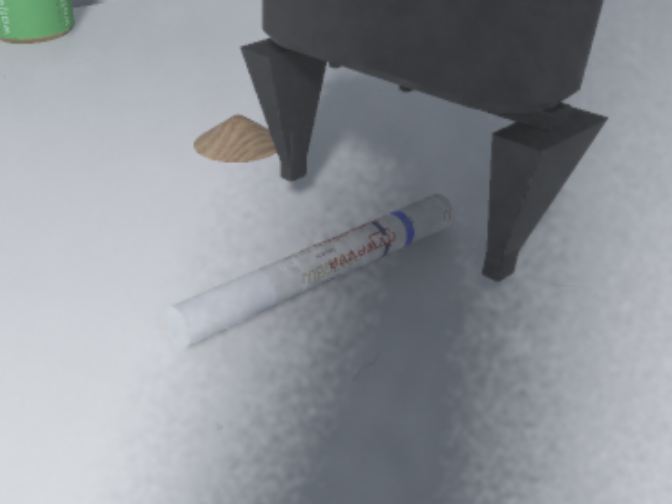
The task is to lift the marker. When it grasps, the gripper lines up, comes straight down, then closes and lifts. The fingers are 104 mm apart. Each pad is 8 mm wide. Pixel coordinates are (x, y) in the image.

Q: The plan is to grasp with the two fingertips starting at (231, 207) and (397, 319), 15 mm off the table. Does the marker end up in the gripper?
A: No.
